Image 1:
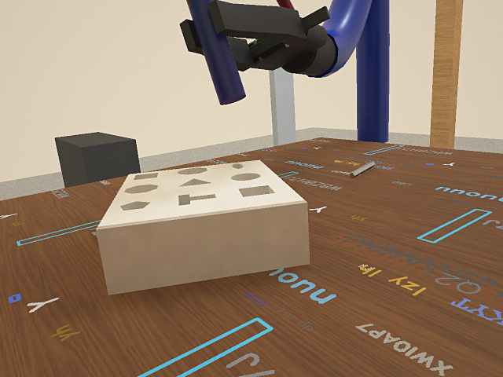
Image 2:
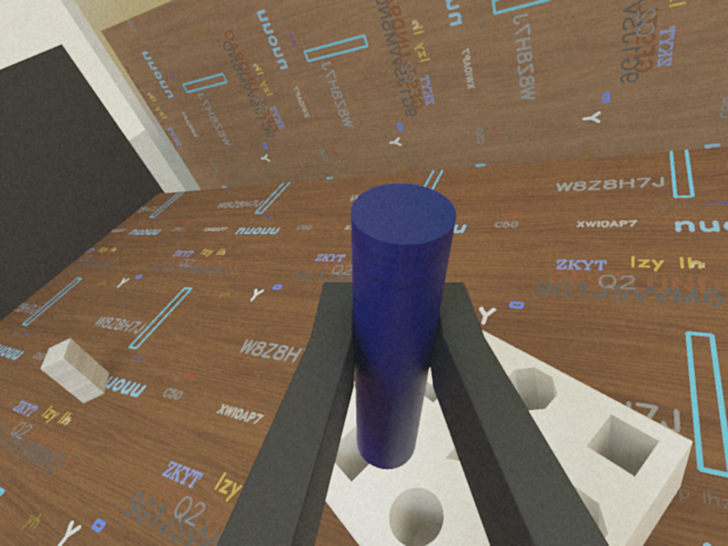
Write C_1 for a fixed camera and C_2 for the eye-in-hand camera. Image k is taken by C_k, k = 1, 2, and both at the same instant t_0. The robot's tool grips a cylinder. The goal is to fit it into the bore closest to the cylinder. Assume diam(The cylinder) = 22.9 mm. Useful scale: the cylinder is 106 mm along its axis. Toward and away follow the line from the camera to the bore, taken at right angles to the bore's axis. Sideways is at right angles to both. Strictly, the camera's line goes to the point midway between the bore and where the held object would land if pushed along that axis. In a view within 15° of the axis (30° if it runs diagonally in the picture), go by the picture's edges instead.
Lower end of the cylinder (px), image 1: (233, 100)
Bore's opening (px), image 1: (245, 176)
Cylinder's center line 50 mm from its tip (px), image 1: (214, 42)
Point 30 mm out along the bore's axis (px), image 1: (242, 142)
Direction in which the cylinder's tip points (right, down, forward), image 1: [0.31, 0.95, 0.04]
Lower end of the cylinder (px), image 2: (386, 439)
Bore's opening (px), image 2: (415, 516)
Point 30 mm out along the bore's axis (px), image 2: (399, 488)
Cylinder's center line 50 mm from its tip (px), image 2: (391, 362)
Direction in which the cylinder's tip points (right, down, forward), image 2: [0.00, 0.73, 0.68]
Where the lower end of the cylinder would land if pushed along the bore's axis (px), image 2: (425, 510)
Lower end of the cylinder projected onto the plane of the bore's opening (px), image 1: (239, 177)
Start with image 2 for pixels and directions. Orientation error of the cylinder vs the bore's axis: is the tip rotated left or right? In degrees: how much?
Left, 14°
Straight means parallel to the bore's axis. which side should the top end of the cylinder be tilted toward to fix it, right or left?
left
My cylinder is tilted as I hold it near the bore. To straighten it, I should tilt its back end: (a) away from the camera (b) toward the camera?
a
